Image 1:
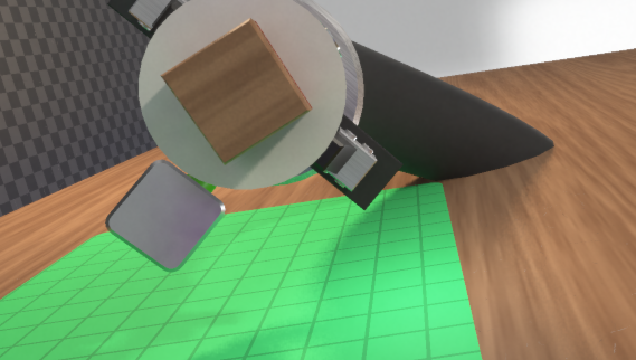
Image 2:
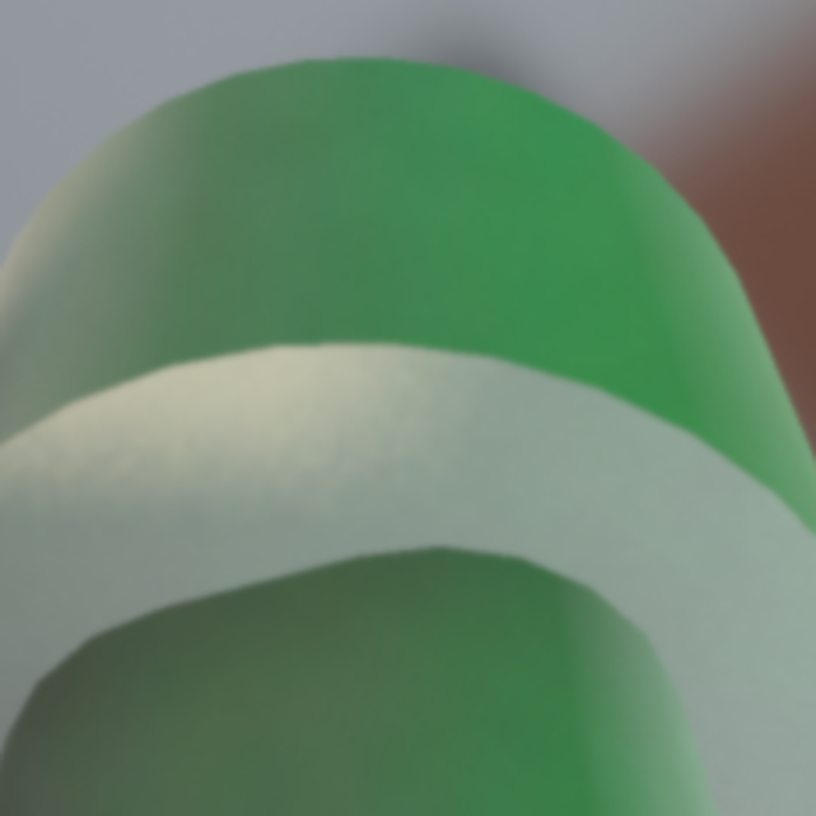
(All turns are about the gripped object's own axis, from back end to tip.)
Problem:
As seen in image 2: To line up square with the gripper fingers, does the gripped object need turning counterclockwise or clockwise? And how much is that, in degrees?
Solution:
18 degrees clockwise

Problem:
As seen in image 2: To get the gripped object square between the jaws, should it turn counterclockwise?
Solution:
No

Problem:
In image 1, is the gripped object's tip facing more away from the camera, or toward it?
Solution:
Toward
